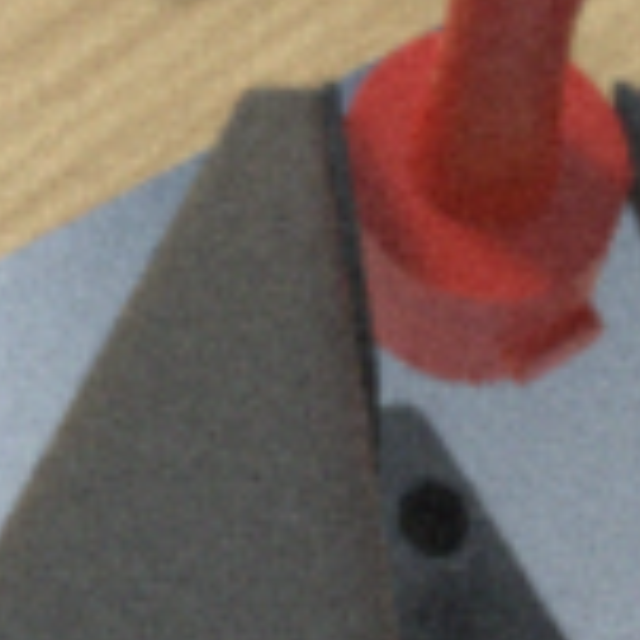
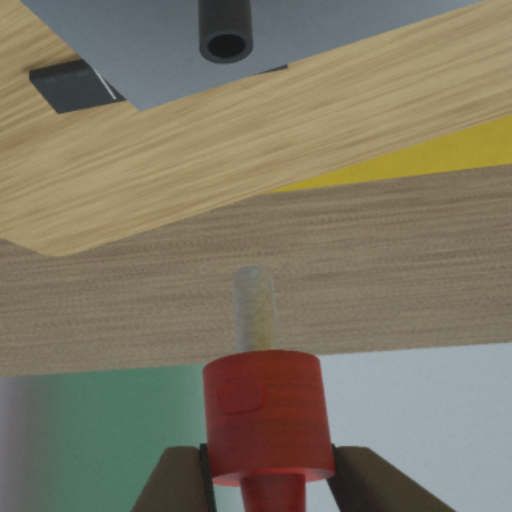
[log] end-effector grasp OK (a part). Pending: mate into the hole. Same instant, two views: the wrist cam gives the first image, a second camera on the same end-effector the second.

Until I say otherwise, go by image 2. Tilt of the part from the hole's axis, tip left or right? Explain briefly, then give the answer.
Tip at (251, 272)
30 mm back along its center line: (268, 444)
If it were straight, that would be at (261, 446)
The difference has a component of 7.4 px right
At about 6.31 px/mm, that's 7.4 / 6.31 = 1.2 mm
Its back end leans asin(1.2 / 30) = 2° that way, so its tip points left
Answer: Left
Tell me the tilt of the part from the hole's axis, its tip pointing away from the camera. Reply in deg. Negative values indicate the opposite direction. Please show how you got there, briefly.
Tip at (251, 272)
30 mm back along its center line: (268, 444)
If it were straight, that would be at (261, 446)
The difference has a component of 1.2 px towards the camera
At about 0.8 px/mm, that's 1.2 / 0.8 = 1.5 mm
Its back end leans asin(1.5 / 30) = 3° that way, so its tip points away from the camera
Answer: 3
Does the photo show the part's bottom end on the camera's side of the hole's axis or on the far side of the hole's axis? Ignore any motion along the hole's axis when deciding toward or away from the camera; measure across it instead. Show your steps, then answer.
Image 2: tip at (251, 272), hole at (226, 47)
Image 1: tip at (450, 327), hole at (434, 517)
Let g be the gap along the axis, d the offset away from image 2's camera, and s the offset to the right in image 2
s ≈ 2.3 mm
In image 2 it looks 38.4 mm out along the axis: 0.8 g + 0.61 d - 0.01 s = 38.4
In image 1 it looks 14.1 mm out along the axis: 0.29 g + 0.84 d - 0.46 s = 14.1
Solving: g = 46.5 mm, d = 2.0 mm
Answer: Far side
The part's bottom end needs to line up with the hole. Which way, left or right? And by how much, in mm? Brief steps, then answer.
Tip at (251, 272), hole at (226, 47)
Gap along the axis ≈ 46.8 mm
Pushed straight in, it lands at (238, 52)
Its miss has a component of 11.8 px right
Scale that way ≈ 5.09 px/mm
Offset = 11.8 / 5.09 = 2.3 mm
Answer: 2.3 mm left
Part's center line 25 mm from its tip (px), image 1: (472, 213)
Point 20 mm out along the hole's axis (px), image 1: (452, 453)
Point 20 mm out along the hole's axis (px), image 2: (230, 135)
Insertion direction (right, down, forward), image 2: [-0.01, -0.93, 0.36]
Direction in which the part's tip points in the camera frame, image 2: [-0.04, -0.91, 0.42]
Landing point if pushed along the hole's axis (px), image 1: (409, 501)
